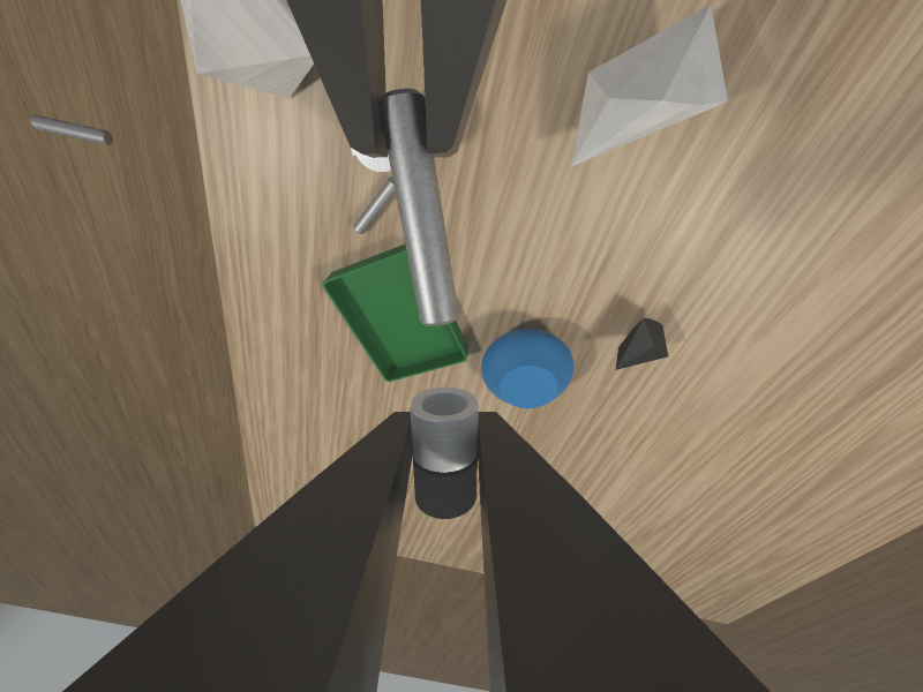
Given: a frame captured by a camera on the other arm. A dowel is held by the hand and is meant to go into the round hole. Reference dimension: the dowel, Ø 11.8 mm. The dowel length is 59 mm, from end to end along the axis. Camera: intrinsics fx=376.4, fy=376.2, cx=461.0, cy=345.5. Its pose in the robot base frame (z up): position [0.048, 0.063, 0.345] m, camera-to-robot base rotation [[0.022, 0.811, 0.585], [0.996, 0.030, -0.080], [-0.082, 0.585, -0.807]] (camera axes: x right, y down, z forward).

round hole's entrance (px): (444, 402)
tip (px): (440, 321)
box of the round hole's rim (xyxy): [421, 391, 467, 414]
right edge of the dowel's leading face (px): (455, 319)
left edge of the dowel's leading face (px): (425, 323)
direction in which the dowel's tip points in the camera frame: [0.15, 0.93, 0.34]
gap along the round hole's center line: 25.0 mm
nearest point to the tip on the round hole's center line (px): (442, 326)
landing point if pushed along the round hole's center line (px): (441, 394)
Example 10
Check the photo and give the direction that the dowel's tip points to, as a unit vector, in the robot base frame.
[0.96, 0.15, 0.26]
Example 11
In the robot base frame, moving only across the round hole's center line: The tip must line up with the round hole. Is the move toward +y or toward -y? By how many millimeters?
+y, 1.5 mm
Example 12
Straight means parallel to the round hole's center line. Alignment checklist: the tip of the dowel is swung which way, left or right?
right
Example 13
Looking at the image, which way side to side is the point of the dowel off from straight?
Right
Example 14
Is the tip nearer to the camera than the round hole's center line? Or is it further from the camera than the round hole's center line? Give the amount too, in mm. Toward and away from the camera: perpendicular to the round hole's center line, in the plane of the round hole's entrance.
further, 5.0 mm
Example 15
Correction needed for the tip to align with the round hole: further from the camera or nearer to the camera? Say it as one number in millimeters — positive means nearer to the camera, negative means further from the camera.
+5.0
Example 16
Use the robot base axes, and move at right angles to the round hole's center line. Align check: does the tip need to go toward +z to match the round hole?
yes
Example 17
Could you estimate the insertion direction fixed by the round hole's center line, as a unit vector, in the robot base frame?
[0.97, 0.00, 0.25]
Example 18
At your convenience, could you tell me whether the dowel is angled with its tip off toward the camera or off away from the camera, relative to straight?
Toward
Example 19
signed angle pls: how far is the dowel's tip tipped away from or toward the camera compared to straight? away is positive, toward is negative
-1.6°
